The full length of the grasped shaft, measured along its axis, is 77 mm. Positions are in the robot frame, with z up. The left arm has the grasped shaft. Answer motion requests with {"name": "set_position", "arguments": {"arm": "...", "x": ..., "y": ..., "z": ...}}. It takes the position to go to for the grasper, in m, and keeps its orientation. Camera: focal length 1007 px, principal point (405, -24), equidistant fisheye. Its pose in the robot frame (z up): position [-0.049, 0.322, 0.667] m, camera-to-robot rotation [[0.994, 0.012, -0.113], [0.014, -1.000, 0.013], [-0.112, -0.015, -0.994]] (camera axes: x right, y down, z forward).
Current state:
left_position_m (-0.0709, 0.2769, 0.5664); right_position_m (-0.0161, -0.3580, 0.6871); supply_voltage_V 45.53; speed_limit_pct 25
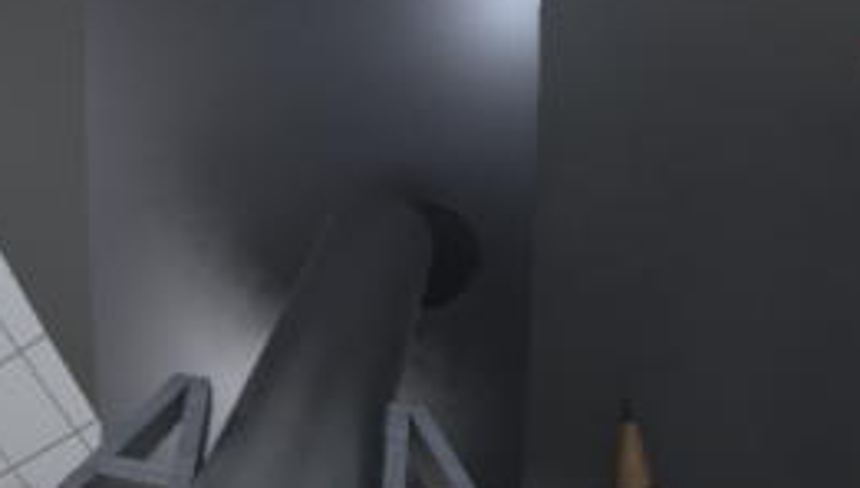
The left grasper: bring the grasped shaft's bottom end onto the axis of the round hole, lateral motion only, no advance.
{"name": "set_position", "arguments": {"arm": "left", "x": -0.0652, "y": 0.2711, "z": 0.5664}}
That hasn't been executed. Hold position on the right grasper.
{"name": "set_position", "arguments": {"arm": "right", "x": -0.0161, "y": -0.3580, "z": 0.6871}}
